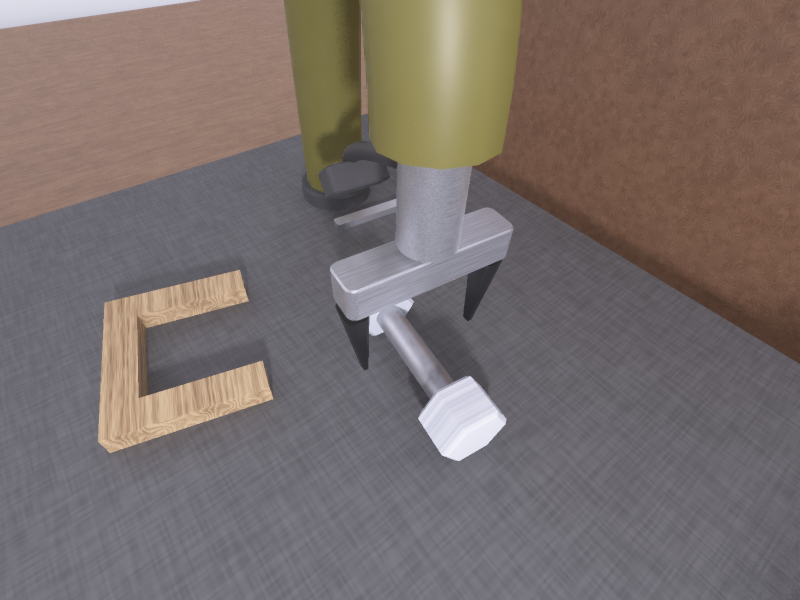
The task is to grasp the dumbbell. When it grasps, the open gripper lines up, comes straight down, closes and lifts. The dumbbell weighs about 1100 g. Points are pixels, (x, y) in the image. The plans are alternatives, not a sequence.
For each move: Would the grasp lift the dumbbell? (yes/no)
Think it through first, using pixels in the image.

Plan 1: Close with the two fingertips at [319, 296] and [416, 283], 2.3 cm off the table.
Way in: clear.
The fingers overlap it by 2.9 cm from their tips.
They meet a corner or a slope.
That's too steep for friction to hold.
Answer: no

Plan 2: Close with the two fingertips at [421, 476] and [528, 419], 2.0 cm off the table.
Way in: clear.
The fingers overlap it by 3.0 cm from their tips.
They meet a corner or a slope.
That's too steep for friction to hold.
Answer: no

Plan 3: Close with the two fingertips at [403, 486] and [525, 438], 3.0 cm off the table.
Way in: clear.
Between the pads: nothing. They close 0.6 cm to the side of it.
Answer: no

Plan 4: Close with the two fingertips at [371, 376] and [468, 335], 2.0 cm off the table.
Way in: clear.
The fingers overlap it by 1.7 cm from their tips.
Width at the pads: 2.3 cm
Once gripped, the pads press on it head-on.
Weight: about 1100 g
Center of mass: [415, 353], 0.1 cm horizontally from the middle of where it's gripped
The pads can hold that.
Answer: yes

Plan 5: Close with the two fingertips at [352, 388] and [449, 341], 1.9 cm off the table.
Way in: clear.
The fingers overlap it by 1.9 cm from their tips.
Width at the pads: 2.3 cm
Once gripped, the pads press on it head-on.
Weight: about 1100 g
Center of mass: [415, 353], 0.1 cm horizontally from the middle of where it's gripped
The pads can hold that.
Answer: yes
